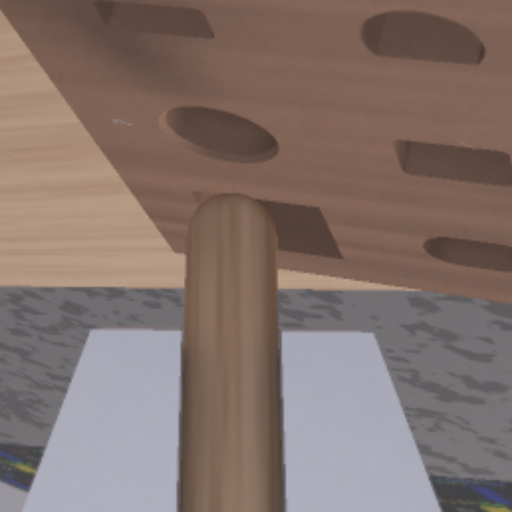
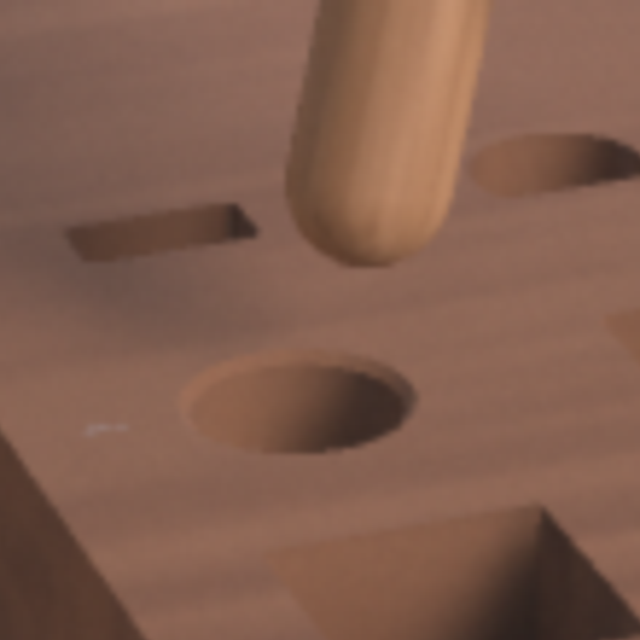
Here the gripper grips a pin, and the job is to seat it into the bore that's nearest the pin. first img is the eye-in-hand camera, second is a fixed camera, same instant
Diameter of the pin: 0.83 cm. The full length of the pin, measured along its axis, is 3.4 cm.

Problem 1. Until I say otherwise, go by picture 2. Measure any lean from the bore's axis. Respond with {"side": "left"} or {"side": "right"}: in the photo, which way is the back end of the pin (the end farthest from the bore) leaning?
{"side": "right"}
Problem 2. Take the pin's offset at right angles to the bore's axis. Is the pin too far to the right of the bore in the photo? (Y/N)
Y
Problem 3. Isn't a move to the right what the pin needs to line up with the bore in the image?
No
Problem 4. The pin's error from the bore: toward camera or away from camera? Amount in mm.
Away from camera, 1 mm.
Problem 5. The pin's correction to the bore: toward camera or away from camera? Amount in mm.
Toward camera, 1 mm.
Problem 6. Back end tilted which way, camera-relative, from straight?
Away from the camera.
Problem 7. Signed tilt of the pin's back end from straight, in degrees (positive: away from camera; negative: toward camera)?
+15°
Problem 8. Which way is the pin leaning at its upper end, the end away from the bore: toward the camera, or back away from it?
Back away from it
